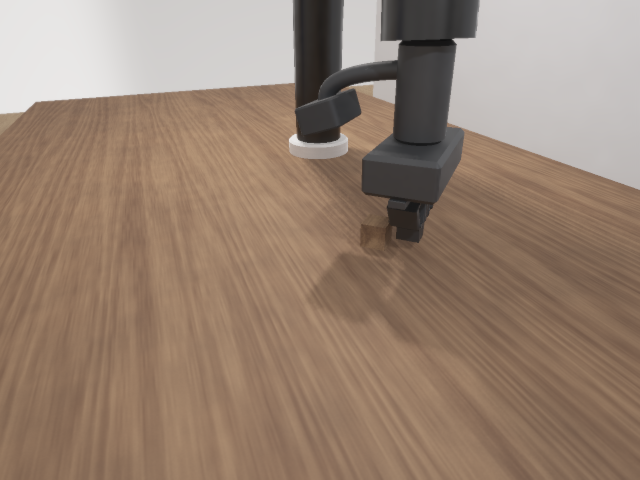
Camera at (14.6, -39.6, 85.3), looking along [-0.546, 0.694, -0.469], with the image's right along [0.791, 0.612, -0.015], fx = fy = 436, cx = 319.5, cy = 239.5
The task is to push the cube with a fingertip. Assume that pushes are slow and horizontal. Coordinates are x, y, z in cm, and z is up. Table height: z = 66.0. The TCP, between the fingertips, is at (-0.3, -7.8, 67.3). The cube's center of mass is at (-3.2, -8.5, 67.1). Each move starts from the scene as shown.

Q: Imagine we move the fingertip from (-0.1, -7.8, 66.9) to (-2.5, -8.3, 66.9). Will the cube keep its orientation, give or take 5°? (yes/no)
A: yes

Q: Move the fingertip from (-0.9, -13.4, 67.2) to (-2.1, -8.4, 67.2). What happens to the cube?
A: It slides, and turns counterclockwise by about 25° (seen from above).
